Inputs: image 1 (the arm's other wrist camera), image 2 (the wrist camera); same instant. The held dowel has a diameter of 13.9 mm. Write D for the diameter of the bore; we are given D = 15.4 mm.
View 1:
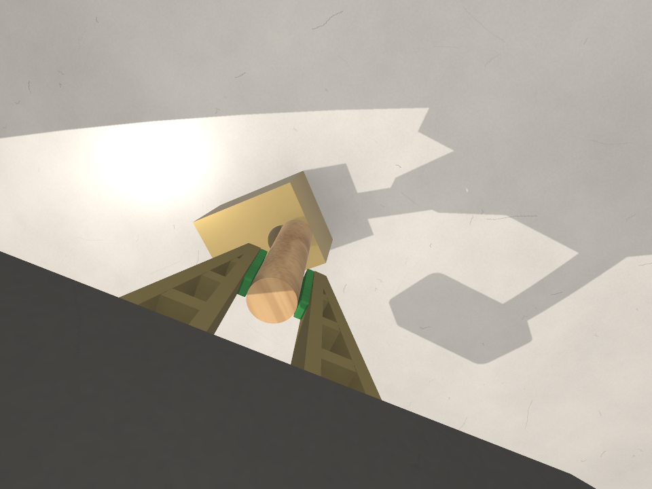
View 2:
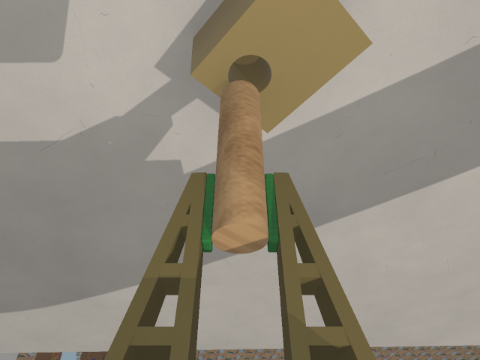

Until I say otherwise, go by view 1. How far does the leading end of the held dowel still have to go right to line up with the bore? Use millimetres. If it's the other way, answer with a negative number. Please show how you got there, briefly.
Leading end at (296, 235), bore at (284, 241)
Gap along the axis ≈ 3.3 mm
Pushed straight in, it lands at (297, 232)
Its miss has a component of 13.4 px right
Scale that way ≈ 2.23 px/mm
Offset = 13.4 / 2.23 = 6.0 mm
Answer: -6.0

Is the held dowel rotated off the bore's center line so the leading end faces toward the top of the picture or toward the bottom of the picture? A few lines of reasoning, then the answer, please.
Leading end at (296, 235)
50 mm back along its center line: (277, 286)
If it were straight, that would be at (262, 290)
The difference has a component of 4.5 px toward the top of the picture
At about 3.02 px/mm, that's 4.5 / 3.02 = 1.5 mm
Its back end leans asin(1.5 / 50) = 2° that way, so its leading end points toward the bottom of the picture
Answer: down

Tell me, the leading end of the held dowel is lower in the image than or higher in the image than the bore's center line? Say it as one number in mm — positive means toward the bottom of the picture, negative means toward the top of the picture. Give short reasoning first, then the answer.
Leading end at (296, 235), bore at (284, 241)
Gap along the axis ≈ 3.3 mm
Pushed straight in, it lands at (297, 232)
Its miss has a component of 9.4 px toward the top of the picture
Scale that way ≈ 2.13 px/mm
Offset = 9.4 / 2.13 = 4.4 mm
Answer: -4.4
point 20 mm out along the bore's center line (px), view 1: (273, 259)
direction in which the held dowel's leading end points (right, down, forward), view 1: [0.03, -0.33, 0.94]
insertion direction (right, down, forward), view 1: [0.12, -0.35, 0.93]
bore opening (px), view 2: (249, 75)
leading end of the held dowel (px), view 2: (240, 97)
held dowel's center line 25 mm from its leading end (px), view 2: (240, 144)
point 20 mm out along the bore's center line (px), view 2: (255, 107)
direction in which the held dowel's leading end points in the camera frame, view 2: [0.00, -0.75, 0.66]
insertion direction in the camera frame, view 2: [-0.07, -0.70, 0.71]
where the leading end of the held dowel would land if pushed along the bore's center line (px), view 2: (239, 92)

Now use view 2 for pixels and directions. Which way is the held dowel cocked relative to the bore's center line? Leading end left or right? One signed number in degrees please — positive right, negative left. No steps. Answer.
4

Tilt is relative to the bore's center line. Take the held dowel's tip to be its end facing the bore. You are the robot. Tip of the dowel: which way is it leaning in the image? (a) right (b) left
a
